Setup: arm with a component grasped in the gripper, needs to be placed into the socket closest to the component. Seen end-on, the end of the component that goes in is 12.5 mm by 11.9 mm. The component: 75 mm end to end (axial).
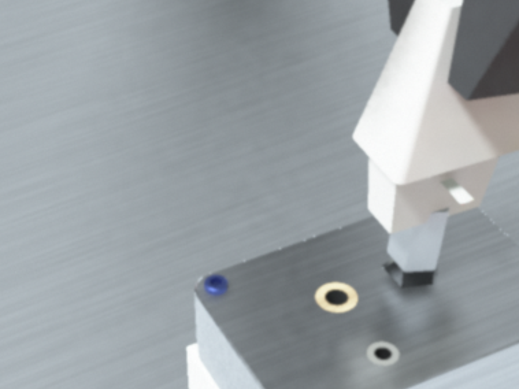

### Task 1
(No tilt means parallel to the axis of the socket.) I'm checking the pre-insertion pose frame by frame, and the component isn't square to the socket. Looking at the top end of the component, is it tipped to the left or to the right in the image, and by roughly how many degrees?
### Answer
To the right, about 4°
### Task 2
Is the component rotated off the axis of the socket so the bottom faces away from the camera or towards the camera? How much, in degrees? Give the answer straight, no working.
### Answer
0°
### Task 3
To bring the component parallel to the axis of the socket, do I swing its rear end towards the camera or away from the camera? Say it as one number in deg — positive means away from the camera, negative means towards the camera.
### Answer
0
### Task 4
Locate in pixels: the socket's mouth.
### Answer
(412, 269)
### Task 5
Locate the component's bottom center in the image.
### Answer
(413, 256)
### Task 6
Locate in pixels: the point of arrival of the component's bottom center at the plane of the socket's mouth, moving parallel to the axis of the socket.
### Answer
(412, 269)
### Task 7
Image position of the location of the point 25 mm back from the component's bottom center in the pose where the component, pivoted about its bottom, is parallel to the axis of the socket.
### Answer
(422, 176)
